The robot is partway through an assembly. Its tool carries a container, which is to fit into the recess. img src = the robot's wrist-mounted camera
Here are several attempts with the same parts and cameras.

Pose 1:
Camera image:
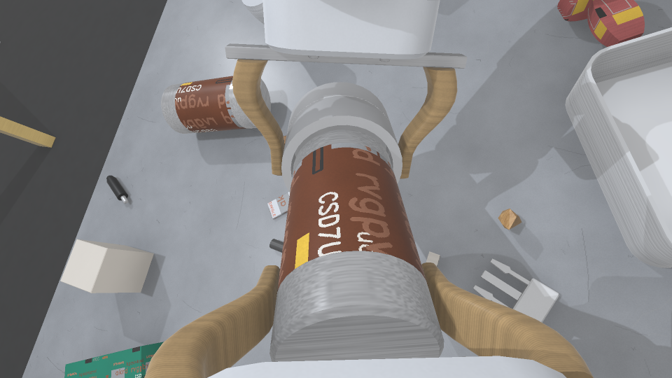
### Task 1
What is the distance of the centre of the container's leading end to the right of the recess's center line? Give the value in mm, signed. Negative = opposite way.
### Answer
0.0
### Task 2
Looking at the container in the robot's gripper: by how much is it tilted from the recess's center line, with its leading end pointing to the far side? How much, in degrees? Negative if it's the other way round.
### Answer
0
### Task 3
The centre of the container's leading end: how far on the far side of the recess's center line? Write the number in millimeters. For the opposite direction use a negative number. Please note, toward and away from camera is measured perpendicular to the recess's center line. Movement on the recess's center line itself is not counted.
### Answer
0.0
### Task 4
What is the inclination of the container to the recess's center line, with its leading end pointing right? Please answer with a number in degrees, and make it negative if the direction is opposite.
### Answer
0
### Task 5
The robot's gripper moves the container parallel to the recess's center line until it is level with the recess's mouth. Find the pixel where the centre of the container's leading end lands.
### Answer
(342, 171)

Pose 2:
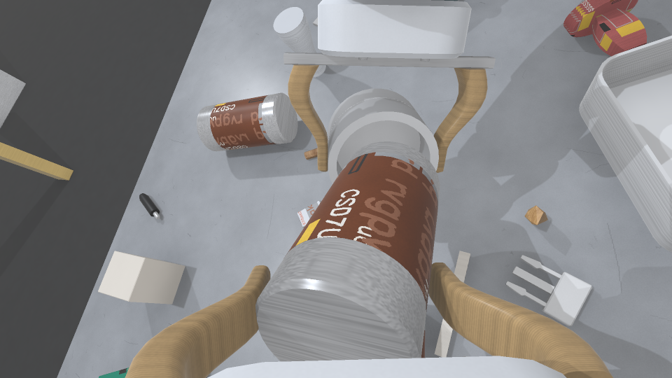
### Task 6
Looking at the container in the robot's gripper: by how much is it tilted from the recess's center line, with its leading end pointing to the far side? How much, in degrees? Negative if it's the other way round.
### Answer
+7
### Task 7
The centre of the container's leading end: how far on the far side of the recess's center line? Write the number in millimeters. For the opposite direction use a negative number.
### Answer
+2.8
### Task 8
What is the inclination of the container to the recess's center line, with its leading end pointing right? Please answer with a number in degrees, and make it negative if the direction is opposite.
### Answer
+19
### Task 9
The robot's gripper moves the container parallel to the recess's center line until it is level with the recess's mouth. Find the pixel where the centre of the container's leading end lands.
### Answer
(384, 168)

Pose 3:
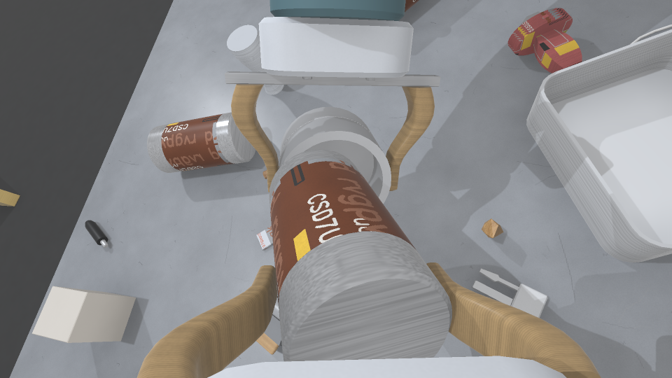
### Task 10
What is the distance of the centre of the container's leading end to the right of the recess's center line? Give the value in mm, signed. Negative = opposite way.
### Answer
-12.3
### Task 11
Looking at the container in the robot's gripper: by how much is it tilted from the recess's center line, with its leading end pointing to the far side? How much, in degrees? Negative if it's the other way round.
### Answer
+2
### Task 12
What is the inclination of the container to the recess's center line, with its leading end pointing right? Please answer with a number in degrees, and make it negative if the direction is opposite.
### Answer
-6
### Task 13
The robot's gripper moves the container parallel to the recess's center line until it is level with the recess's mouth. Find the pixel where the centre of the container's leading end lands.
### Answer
(316, 188)

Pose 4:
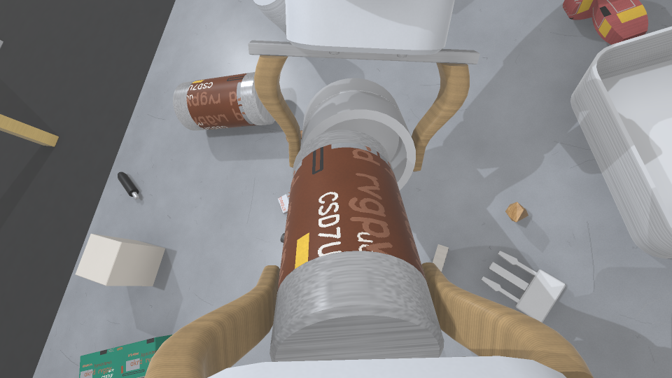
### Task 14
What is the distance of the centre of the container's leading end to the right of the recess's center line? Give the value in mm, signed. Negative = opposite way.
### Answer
-9.7
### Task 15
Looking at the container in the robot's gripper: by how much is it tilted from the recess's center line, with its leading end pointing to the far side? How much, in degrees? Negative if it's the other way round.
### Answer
0
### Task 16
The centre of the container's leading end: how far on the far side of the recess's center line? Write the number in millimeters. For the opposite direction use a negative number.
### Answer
-1.7
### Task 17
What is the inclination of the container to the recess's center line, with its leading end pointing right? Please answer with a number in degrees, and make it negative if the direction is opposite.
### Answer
0
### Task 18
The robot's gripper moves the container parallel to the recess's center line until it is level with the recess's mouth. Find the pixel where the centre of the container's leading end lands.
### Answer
(341, 163)

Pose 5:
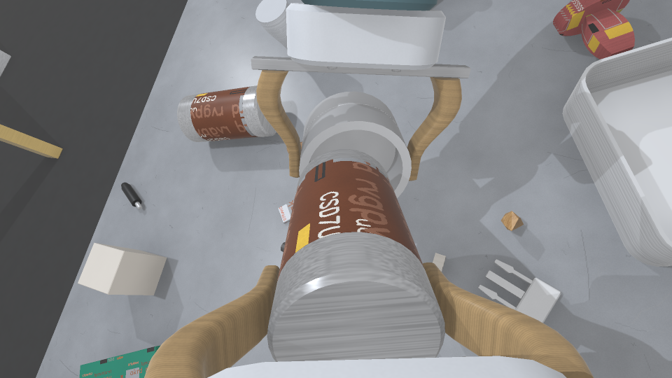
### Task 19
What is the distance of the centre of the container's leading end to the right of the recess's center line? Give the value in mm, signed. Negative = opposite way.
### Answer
-8.4
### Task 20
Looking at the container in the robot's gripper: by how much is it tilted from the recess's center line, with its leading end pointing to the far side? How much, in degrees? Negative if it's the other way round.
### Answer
+9
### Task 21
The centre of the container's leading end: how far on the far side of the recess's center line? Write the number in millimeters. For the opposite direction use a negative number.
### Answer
+5.2
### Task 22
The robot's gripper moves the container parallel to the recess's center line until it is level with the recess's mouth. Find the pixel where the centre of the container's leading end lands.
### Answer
(342, 181)

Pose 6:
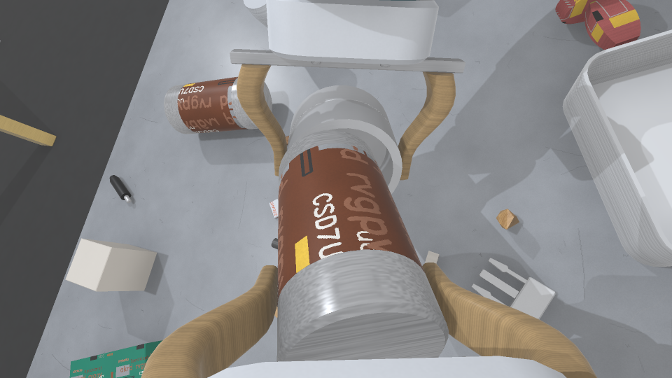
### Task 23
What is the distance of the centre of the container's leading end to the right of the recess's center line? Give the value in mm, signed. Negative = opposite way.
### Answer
-9.1
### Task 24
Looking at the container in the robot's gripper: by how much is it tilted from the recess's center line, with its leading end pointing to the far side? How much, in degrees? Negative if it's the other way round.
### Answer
0
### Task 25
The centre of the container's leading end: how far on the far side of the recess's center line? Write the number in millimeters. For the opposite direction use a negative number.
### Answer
-3.6
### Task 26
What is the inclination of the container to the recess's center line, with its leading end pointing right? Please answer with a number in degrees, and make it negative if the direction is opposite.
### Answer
-6
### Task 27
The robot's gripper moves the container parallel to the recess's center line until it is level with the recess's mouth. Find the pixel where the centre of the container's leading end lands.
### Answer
(328, 168)

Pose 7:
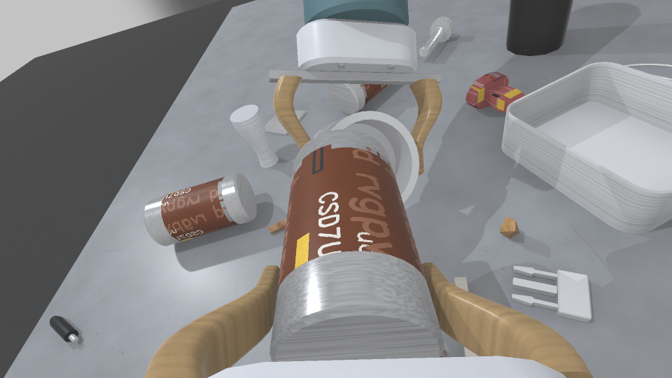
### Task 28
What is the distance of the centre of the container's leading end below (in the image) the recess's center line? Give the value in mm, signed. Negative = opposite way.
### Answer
+5.4
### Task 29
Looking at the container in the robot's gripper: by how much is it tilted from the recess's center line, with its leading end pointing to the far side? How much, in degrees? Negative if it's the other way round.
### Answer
+10
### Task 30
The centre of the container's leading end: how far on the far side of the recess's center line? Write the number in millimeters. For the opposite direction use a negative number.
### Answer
-24.6
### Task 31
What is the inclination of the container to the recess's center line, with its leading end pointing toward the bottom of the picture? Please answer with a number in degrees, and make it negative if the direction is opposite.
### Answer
-33
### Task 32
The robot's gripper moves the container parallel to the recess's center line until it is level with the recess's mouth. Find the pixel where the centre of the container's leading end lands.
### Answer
(334, 170)
